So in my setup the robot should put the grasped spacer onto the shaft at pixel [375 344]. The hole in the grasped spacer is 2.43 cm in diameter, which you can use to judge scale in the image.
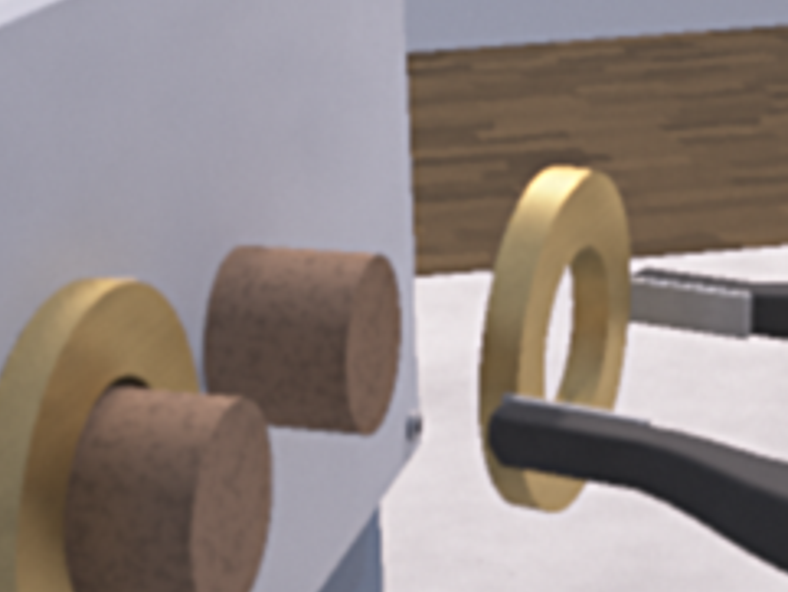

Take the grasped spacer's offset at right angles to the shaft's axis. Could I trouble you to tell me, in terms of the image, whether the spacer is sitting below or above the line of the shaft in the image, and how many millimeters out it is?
Above, 2.6 mm
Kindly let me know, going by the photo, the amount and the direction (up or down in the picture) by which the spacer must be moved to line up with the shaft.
Down, 2.6 mm
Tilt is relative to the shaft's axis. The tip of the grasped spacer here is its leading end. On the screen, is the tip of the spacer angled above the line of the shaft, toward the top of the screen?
Yes
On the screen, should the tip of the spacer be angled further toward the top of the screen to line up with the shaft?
No
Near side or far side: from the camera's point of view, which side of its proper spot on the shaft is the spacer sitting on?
Far side
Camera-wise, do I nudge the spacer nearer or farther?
nearer
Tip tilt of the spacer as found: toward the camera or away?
As found, the tip is tilted 6° away from the camera.
